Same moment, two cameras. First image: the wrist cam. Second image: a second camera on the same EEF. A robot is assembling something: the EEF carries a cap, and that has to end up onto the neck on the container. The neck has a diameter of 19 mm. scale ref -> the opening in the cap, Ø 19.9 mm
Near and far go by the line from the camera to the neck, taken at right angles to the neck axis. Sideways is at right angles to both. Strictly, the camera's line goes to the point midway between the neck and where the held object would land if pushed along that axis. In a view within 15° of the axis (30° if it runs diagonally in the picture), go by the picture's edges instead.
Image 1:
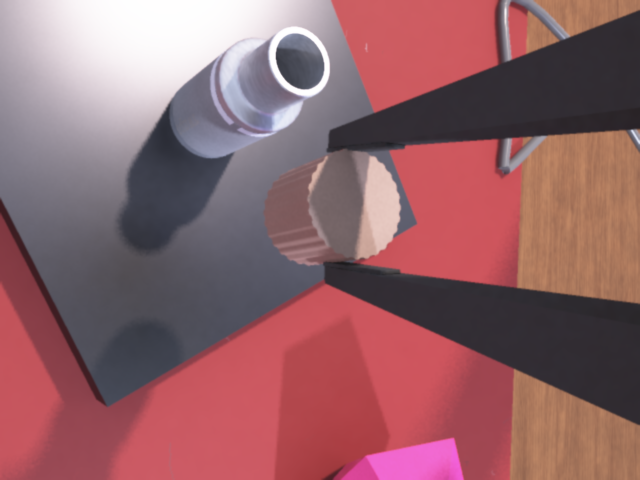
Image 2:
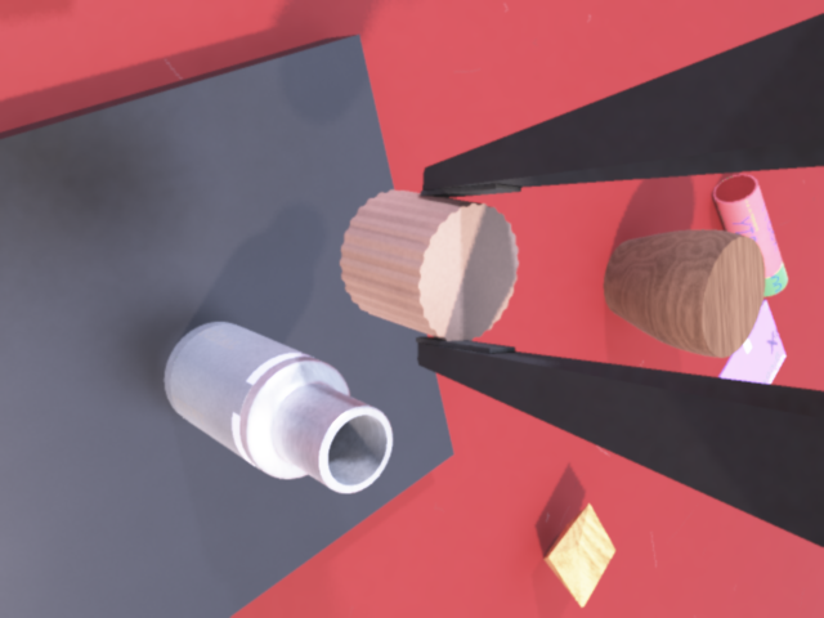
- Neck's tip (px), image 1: [300, 61]
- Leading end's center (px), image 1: [308, 216]
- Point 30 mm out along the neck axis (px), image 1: [367, 19]
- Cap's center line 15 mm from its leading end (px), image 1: [339, 208]
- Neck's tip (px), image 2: [358, 450]
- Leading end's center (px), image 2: [391, 253]
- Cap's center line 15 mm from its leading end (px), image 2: [443, 267]
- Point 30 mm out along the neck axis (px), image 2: [456, 503]
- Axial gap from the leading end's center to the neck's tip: 3 mm
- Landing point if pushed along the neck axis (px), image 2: [383, 252]
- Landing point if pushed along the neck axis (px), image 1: [303, 217]

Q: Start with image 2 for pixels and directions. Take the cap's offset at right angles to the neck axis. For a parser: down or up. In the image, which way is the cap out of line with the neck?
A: up

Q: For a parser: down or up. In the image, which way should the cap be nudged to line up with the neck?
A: down

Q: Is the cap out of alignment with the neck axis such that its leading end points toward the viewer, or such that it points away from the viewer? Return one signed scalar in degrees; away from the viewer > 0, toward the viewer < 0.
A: -2
